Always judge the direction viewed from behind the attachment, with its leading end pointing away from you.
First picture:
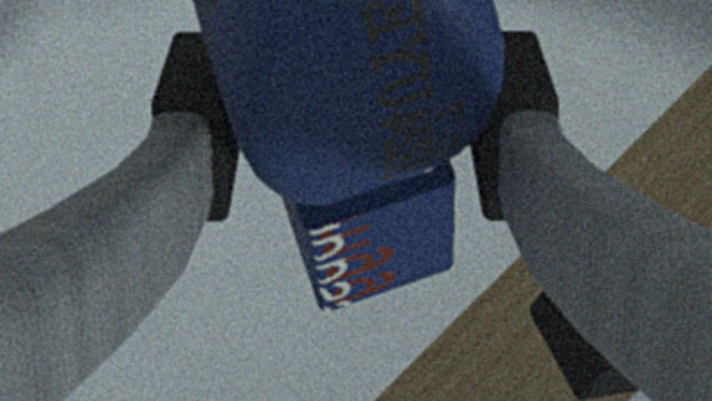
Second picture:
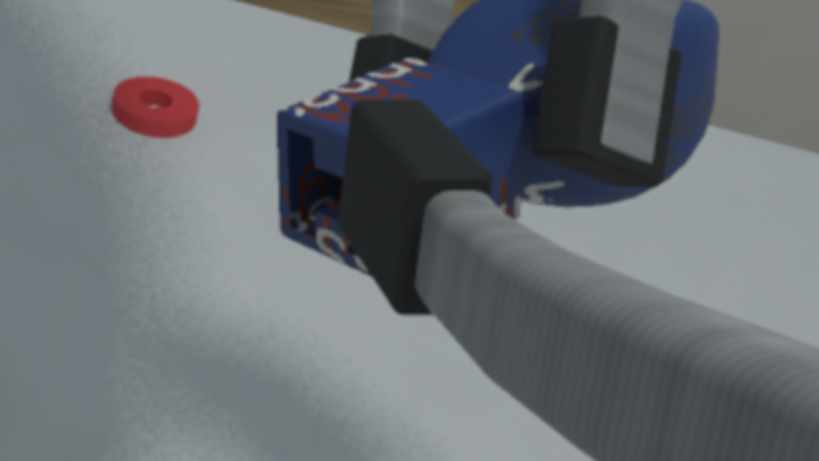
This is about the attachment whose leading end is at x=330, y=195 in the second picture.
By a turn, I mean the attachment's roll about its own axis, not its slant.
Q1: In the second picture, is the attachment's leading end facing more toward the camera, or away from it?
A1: Toward
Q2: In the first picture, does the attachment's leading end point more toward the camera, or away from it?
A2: Away
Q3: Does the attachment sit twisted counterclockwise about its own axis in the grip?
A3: Yes
